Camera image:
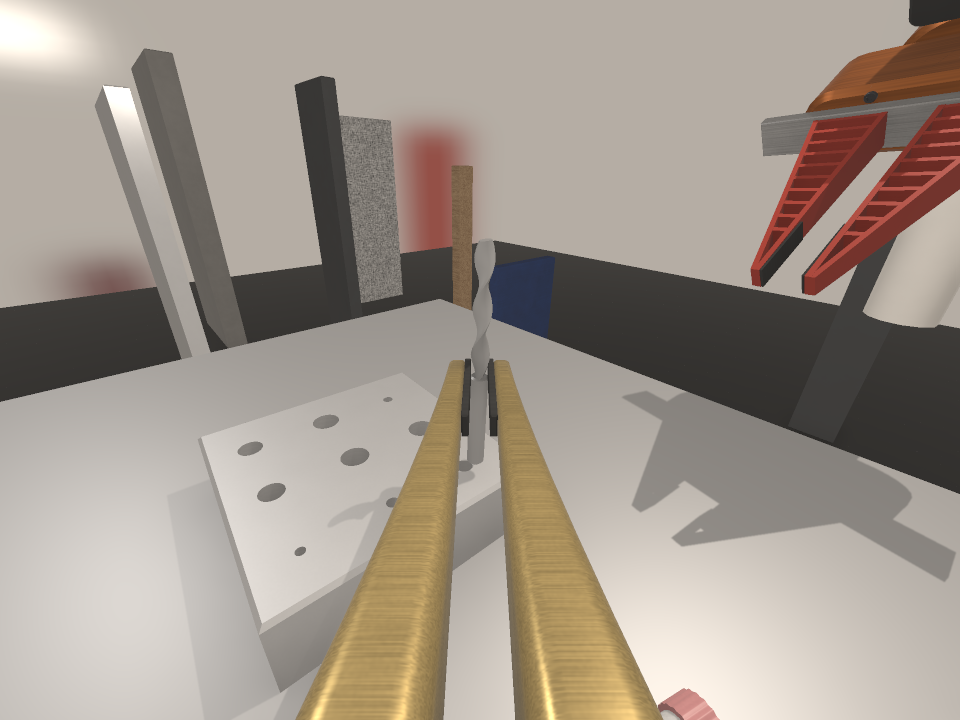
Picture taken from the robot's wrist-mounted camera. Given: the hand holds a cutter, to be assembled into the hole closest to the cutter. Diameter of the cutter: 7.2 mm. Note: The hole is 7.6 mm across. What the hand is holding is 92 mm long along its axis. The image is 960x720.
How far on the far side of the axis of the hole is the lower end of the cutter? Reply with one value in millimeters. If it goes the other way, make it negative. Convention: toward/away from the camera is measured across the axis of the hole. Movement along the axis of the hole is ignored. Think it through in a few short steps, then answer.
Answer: Leading end at [475, 459], hole at [463, 464]
Gap along the axis ≈ 7.2 mm
Pushed straight in, it lands at [475, 472]
Its miss has a component of 7.9 px closer to the camera
Scale that way ≈ 1.52 px/mm
Offset = 7.9 / 1.52 = 5.2 mm
So: -5.2
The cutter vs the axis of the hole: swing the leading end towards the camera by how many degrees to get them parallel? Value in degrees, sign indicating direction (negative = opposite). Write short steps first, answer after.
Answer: If it were straight, the cutter would be seen about 50° from end-on
It's seen about 50° from end-on
Its top leans 50 - 50 = 0°
So: 0
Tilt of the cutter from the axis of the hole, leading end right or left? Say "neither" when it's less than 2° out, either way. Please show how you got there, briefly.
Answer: Leading end at [475, 459]
50 mm back along its center line: [480, 355]
If it were straight, that would be at [476, 355]
The difference has a component of 3.3 px right
At about 2.64 px/mm, that's 3.3 / 2.64 = 1.2 mm
Its top leans asin(1.2 / 50) = 1° that way, so its leading end points left
So: neither
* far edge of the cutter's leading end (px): [475, 455]
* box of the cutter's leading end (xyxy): [468, 455, 481, 464]
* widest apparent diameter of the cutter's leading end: 13 px
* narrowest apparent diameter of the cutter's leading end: 9 px
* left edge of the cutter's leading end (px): [468, 459]
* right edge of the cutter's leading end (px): [481, 460]
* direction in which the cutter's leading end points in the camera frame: [-0.04, 0.90, 0.44]
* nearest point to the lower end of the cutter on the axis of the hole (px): [463, 452]
